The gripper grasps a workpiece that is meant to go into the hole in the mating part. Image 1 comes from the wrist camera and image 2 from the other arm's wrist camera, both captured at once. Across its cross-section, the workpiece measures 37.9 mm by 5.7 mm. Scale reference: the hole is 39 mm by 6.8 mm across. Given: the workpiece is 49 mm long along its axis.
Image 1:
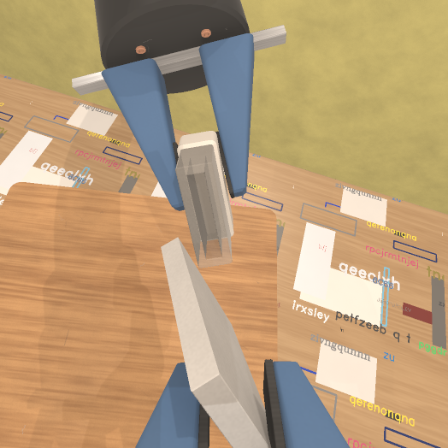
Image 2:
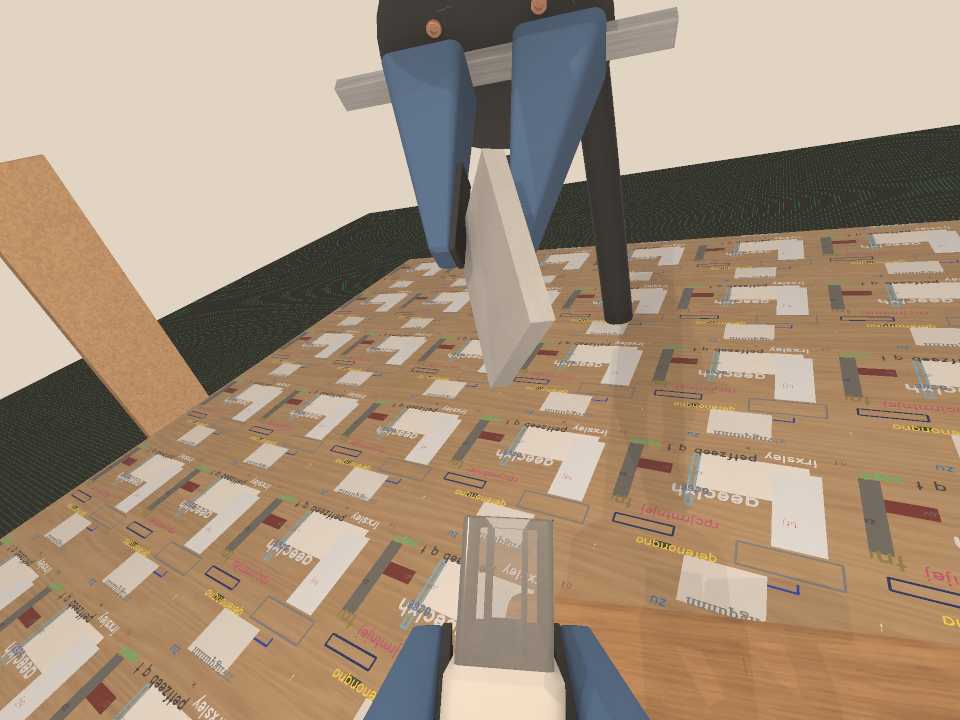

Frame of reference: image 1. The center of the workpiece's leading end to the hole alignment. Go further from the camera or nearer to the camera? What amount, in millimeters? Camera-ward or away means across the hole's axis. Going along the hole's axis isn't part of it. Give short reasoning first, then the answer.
Image 1: leading end at (198, 287), hole at (205, 218)
Image 2: leading end at (518, 359), hole at (508, 524)
Let g be the gap along the axis, d the offset away from image 1's camera, and s the offset to the right in image 1
s ≈ -0.7 mm
In image 1 it looks 21.0 mm out along the axis: 0.51 g + 0.86 d = 21.0
In image 2 it looks 37.9 mm out along the axis: 1.0 g - 0.05 d - 0.01 s = 37.9
Solving: g = 38.0 mm, d = 1.9 mm
=> 1.9 mm nearer

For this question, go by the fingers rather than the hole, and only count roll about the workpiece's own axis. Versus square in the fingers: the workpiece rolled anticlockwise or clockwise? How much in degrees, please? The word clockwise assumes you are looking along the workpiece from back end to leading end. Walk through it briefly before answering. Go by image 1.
Across its leading end, its midline runs from (190, 292) to (206, 282)
Square in the fingers, that would run from (189, 289) to (207, 286)
So it's rolled about 26° anticlockwise
=> 26° anticlockwise

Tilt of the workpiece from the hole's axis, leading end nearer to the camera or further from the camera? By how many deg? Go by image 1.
5° further

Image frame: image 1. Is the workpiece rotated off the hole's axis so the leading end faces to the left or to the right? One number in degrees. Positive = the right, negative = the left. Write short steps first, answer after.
Leading end at (198, 287)
30 mm back along its center line: (223, 365)
If it were straight, that would be at (191, 375)
The difference has a component of 30.7 px to the right
At about 4.24 px/mm, that's 30.7 / 4.24 = 7.2 mm
Its back end leans asin(7.2 / 30) = 14° that way, so its leading end points to the left
=> -14

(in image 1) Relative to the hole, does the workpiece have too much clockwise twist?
No.
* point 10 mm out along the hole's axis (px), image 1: (204, 232)
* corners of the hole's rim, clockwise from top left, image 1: (186, 175), (203, 173), (221, 257), (205, 259)
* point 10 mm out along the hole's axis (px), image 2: (509, 475)
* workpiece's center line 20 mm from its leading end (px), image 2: (500, 289)
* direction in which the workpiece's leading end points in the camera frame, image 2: [0.20, 0.91, -0.37]
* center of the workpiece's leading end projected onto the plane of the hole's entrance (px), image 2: (514, 525)
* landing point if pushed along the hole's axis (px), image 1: (202, 222)
